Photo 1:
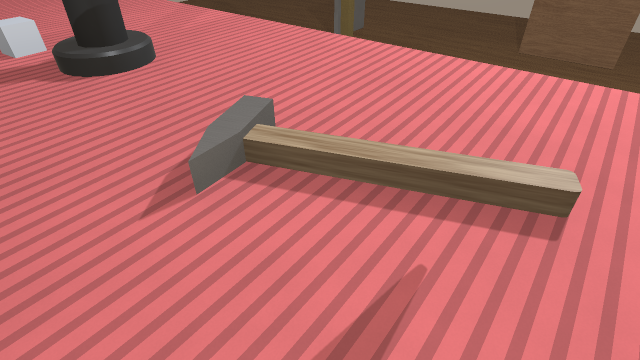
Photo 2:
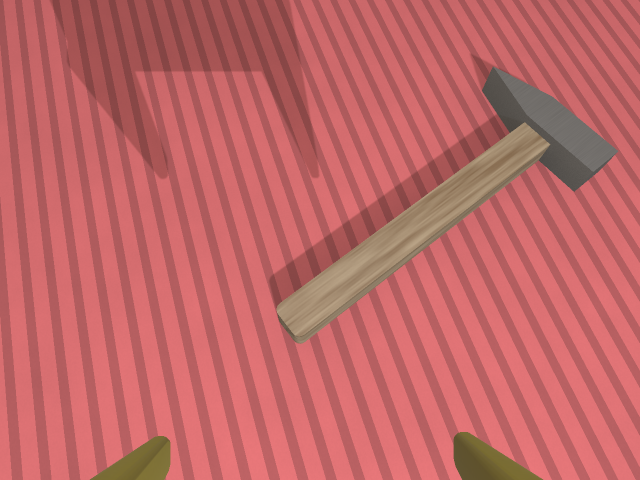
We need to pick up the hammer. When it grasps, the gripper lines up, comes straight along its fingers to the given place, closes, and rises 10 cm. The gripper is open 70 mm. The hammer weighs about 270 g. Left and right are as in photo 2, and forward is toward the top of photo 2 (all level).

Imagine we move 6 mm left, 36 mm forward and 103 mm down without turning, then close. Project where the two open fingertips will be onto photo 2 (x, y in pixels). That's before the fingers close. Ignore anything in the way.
(224, 373) and (375, 371)

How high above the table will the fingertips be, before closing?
11 mm

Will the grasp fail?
Yes

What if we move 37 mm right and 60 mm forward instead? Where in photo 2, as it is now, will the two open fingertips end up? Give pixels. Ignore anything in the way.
(321, 232) and (557, 231)

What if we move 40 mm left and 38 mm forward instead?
(42, 303) and (296, 301)
